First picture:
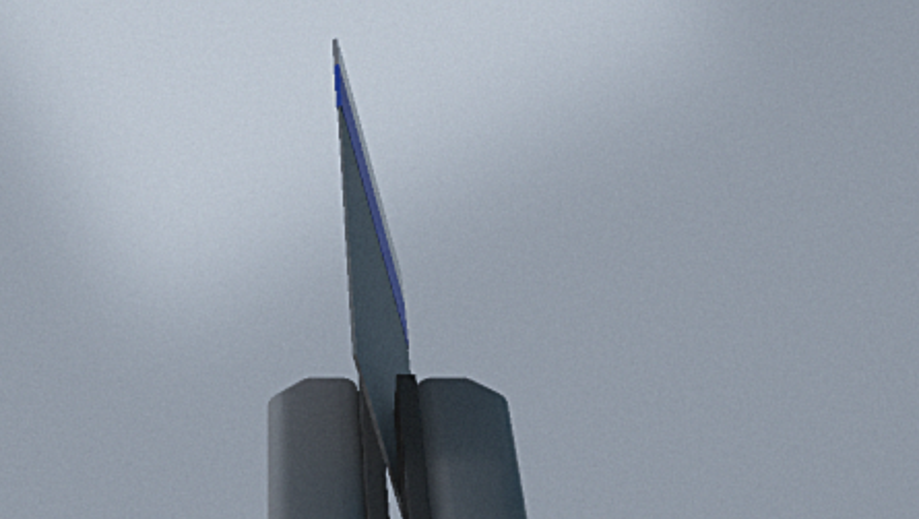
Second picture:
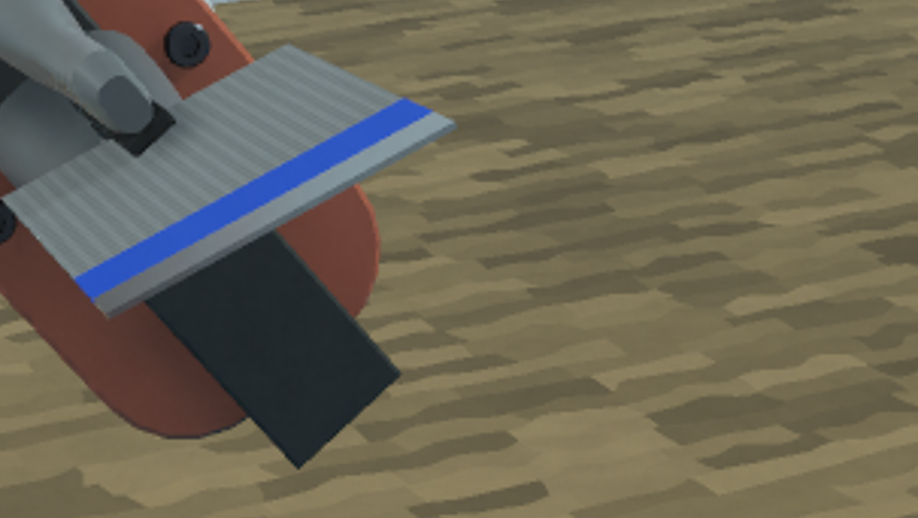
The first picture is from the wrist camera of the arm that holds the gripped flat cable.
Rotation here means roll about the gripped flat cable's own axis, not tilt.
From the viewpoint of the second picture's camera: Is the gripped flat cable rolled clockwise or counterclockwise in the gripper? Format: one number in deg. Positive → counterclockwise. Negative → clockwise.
-14.4
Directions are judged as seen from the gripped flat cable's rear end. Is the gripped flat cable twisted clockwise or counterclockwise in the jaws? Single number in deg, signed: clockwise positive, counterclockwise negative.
-14.4
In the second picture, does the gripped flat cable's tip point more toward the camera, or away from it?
toward
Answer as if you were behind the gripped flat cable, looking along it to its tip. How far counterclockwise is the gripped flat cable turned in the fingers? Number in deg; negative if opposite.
+14.4
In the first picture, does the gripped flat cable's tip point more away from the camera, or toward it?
away
